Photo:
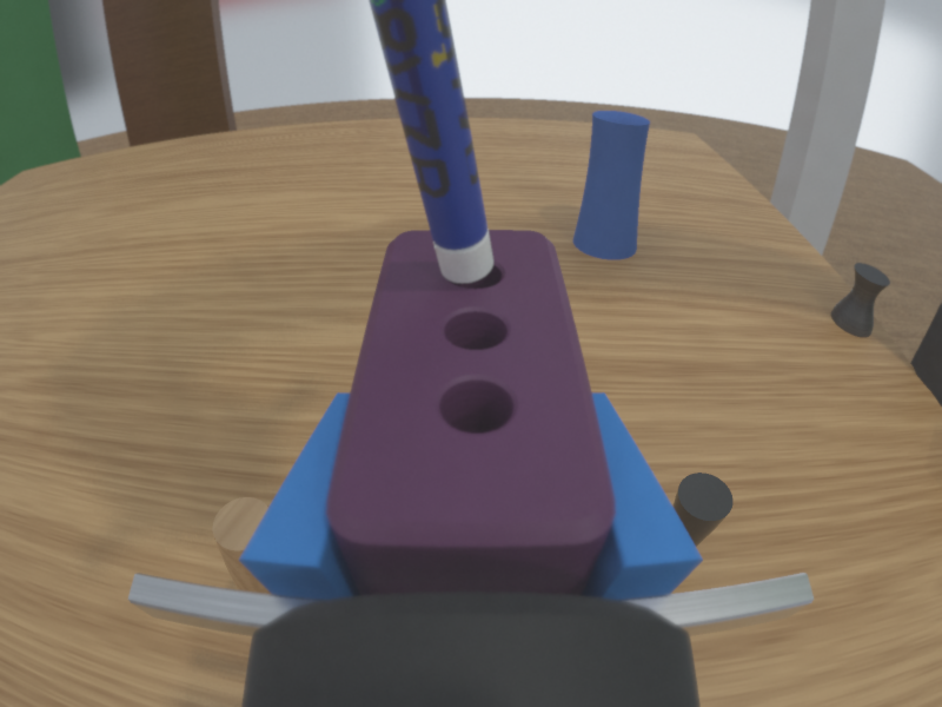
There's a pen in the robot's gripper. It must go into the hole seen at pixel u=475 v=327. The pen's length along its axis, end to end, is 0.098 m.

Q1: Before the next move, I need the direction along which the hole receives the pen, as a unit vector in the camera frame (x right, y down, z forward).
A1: [0.00, 0.76, 0.65]
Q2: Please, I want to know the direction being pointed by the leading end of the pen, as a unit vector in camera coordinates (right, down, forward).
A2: [0.15, 0.60, 0.78]
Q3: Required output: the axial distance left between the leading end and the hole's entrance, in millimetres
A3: 2.3
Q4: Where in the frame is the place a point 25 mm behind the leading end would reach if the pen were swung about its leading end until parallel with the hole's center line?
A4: (467, 152)
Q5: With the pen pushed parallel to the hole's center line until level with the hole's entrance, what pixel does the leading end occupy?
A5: (467, 277)
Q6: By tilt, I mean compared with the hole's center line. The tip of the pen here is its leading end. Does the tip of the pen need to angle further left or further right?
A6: Further left
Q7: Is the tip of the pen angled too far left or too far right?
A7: Too far right
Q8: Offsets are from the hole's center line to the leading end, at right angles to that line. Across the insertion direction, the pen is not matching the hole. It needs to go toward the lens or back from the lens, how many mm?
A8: Toward the lens, 17.1 mm.
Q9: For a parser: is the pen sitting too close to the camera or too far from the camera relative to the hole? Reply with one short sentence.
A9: It is too far from the camera.
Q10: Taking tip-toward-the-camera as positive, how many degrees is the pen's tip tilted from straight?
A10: -11.7 degrees
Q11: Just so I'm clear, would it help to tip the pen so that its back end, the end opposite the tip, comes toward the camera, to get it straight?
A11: No
